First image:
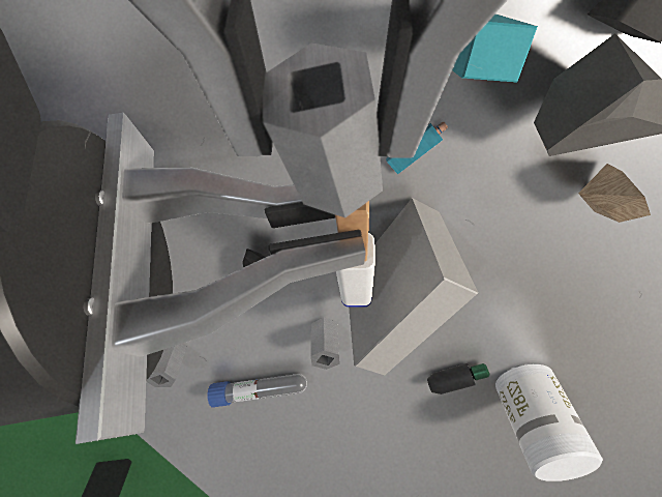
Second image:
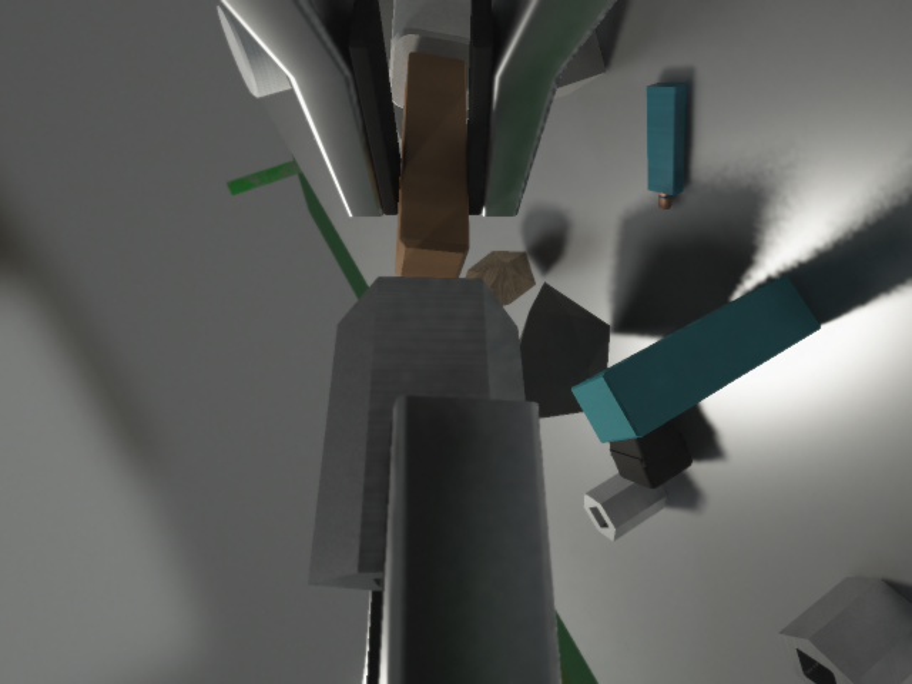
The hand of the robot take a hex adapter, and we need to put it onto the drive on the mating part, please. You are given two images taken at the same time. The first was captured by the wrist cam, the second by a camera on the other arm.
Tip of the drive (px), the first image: (351, 198)
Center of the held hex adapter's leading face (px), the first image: (340, 178)
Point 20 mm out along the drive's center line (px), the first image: (349, 153)
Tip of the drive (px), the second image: (430, 266)
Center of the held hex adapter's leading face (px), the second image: (428, 323)
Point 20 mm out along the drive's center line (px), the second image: (428, 403)
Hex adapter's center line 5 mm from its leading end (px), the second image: (428, 358)
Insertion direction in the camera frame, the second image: [-0.01, -0.91, 0.42]
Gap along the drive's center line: 10.4 mm
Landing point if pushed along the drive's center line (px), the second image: (430, 255)
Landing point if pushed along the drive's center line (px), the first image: (342, 199)

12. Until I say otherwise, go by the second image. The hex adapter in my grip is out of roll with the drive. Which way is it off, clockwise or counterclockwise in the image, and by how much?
Counterclockwise, by 6.7°.

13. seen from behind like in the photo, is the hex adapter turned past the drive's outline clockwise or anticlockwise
anticlockwise

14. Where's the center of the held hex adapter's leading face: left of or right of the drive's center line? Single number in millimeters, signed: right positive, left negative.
-0.1

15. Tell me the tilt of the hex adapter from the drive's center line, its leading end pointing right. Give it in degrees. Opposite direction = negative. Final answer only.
-0.6

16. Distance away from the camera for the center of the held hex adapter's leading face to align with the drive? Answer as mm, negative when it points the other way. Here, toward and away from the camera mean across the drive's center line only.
2.7

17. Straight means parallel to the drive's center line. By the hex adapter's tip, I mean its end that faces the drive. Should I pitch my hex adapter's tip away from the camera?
No.

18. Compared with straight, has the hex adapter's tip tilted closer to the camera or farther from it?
Farther from the camera.
